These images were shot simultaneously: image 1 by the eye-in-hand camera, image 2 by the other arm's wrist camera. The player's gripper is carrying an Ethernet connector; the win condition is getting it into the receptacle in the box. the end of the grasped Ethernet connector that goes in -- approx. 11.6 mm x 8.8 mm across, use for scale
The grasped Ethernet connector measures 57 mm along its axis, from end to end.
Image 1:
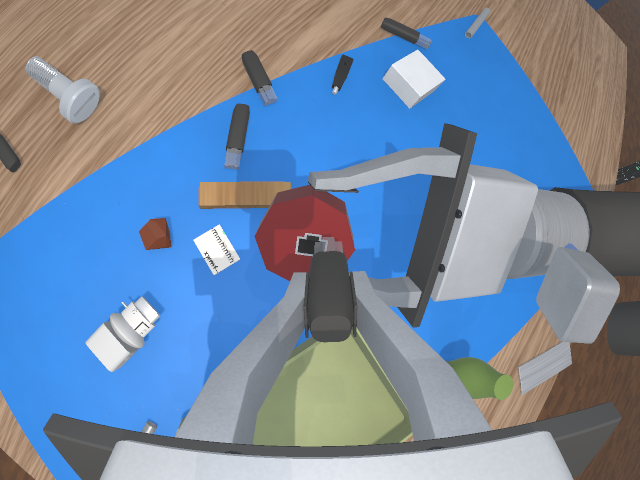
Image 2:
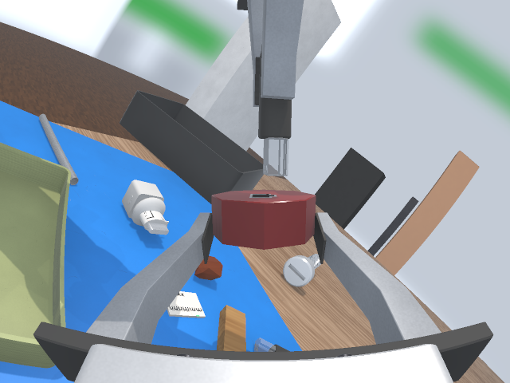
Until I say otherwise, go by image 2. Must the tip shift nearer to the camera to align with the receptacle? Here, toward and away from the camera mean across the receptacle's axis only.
No
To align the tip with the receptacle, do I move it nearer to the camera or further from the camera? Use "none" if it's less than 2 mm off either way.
Further
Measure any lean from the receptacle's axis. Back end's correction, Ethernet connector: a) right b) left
b
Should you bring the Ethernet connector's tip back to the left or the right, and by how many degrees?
The right, 2°
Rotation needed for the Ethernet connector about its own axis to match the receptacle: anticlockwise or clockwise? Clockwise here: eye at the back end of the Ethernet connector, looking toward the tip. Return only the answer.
Clockwise
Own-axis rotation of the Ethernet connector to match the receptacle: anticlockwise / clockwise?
Clockwise
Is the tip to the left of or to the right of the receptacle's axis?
Right
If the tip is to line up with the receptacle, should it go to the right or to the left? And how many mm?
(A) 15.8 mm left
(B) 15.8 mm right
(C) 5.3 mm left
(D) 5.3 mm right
C
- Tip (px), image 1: (328, 248)
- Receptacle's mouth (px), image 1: (311, 247)
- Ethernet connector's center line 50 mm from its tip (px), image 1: (330, 316)
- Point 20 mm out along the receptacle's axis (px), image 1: (309, 268)
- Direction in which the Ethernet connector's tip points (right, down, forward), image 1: [0.01, -0.41, 0.91]
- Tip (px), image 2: (273, 175)
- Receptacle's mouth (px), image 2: (260, 195)
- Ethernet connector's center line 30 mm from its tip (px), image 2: (274, 102)
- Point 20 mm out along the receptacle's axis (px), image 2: (260, 149)
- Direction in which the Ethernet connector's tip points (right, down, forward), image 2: [-0.02, 0.99, 0.12]
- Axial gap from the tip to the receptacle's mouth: 9.3 mm
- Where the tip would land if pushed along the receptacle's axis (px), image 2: (273, 197)
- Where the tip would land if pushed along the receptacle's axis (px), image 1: (328, 239)
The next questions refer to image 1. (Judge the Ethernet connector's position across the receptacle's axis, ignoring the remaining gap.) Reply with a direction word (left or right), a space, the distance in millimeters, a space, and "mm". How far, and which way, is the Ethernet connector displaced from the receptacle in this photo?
right 7.7 mm
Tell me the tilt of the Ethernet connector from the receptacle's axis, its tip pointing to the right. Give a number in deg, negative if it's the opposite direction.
-1
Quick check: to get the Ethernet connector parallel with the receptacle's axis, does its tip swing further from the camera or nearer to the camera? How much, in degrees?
Nearer, 1°
